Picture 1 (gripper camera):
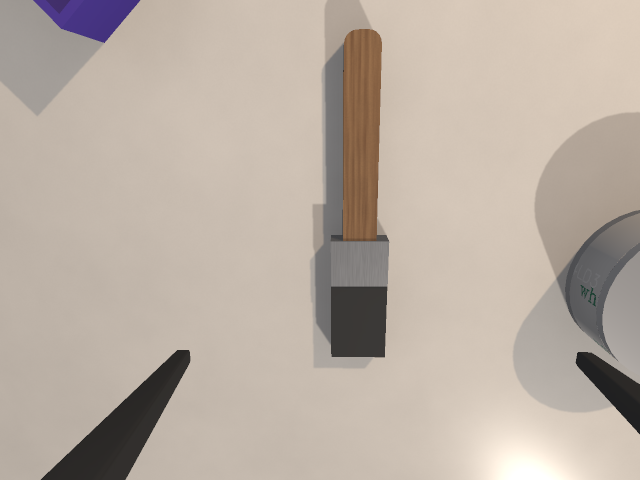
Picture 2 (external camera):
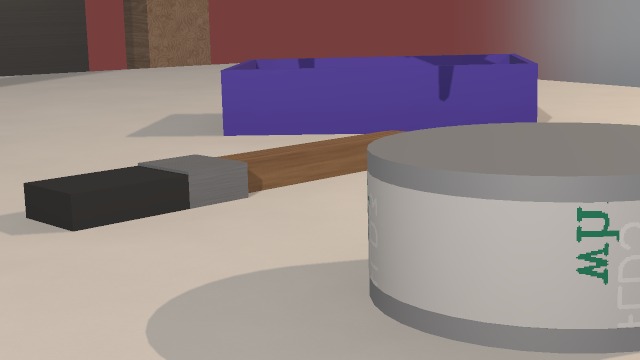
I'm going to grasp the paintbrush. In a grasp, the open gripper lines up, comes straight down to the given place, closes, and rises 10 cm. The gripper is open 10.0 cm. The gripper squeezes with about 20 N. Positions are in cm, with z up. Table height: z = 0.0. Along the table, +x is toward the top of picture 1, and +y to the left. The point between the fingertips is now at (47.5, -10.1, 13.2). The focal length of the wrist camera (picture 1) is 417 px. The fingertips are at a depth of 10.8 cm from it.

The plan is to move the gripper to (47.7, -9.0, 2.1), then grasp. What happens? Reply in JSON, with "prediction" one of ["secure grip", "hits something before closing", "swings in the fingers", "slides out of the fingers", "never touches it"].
{"prediction": "never touches it"}

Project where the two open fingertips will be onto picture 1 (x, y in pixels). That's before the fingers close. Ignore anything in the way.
(239, 236) and (433, 235)

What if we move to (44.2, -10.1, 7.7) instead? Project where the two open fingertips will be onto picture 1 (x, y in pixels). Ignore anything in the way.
(241, 353) and (486, 354)

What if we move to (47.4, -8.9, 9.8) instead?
(187, 303) and (481, 303)
